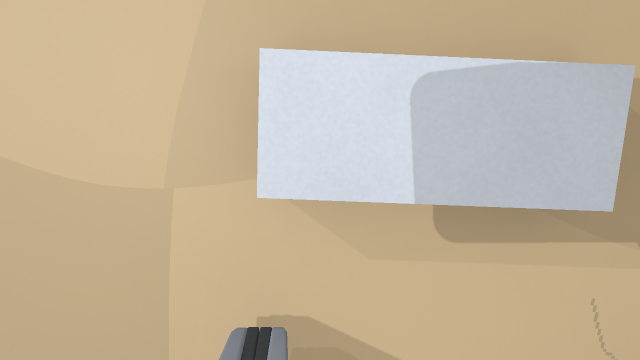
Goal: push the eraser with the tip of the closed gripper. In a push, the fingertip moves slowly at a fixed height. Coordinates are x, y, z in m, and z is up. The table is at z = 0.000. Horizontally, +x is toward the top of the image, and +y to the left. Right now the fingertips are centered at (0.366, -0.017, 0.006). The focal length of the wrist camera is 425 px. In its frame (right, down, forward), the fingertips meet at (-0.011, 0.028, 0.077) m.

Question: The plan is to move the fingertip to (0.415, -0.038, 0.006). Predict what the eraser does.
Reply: It slides, and turns clockwise by about 40° (seen from above).
